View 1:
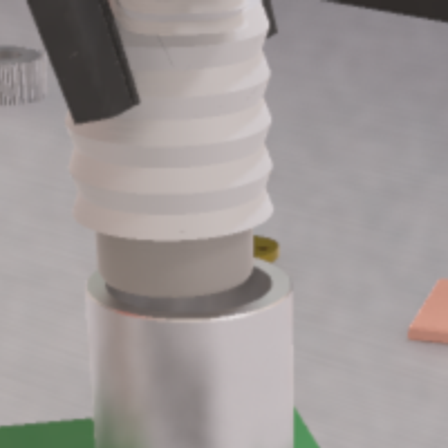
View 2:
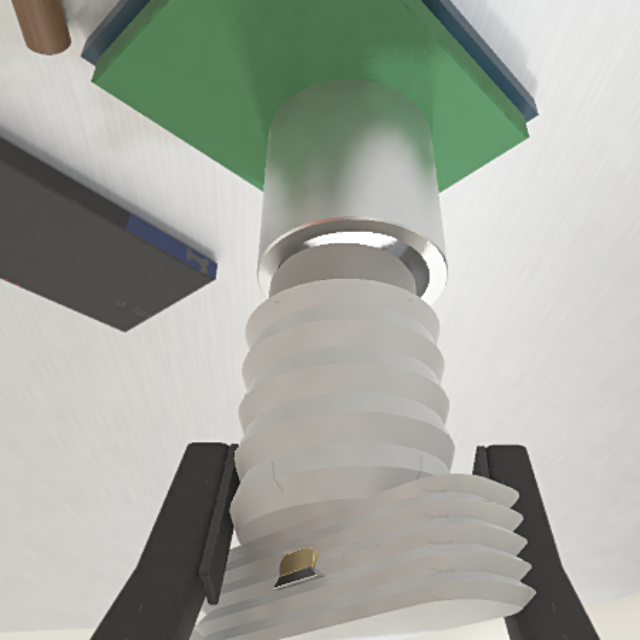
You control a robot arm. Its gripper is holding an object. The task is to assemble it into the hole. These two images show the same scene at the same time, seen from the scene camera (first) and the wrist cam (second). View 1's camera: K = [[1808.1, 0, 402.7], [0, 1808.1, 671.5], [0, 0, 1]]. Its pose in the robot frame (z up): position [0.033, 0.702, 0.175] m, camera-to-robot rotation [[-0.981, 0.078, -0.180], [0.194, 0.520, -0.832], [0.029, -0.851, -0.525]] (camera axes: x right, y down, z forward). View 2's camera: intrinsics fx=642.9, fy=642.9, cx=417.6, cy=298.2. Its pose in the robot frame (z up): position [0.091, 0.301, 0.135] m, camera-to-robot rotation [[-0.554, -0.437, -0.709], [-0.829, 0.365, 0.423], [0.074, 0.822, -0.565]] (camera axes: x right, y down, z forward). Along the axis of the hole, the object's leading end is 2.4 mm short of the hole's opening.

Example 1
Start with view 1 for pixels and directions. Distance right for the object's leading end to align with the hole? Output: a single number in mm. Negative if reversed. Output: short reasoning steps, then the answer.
Tip at (176, 272), hole at (189, 283)
Gap along the axis ≈ 2.4 mm
Pushed straight in, it lands at (176, 285)
Its miss has a component of 12.5 px left
Scale that way ≈ 5.27 px/mm
Offset = 12.5 / 5.27 = 2.4 mm
=> +2.4
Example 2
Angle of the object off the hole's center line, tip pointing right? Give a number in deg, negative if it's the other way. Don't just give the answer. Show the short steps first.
Tip at (176, 272)
30 mm back along its center line: (168, 112)
If it were straight, that would be at (170, 112)
The difference has a component of 2.0 px left
At about 5.55 px/mm, that's 2.0 / 5.55 = 0.4 mm
Its rear end leans asin(0.4 / 30) = 1° that way, so its tip points right
=> +1
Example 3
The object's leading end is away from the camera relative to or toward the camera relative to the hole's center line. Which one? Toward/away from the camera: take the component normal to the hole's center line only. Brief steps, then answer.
View 1: tip at (176, 272), hole at (189, 283)
View 2: tip at (343, 287), hole at (354, 281)
Let g be the gap along the axis, d the offset away from view 1's camera, and s the offset to the right in view 1
s ≈ -2.4 mm
In view 1 it looks 1.9 mm out along the axis: 0.94 g + 0.34 d = 1.9
In view 2 it looks -2.2 mm across the axis (right is positive): 0.84 d + 0.55 s = -2.2
Solving: g = 2.4 mm, d = -1.0 mm
=> Toward
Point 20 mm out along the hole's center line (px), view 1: (185, 179)
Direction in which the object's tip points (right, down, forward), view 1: [-0.02, 0.86, 0.51]
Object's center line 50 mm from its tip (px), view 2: (348, 538)
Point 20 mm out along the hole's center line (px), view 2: (356, 366)
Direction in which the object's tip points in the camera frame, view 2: [-0.08, -0.81, 0.58]
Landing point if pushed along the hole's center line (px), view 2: (343, 277)
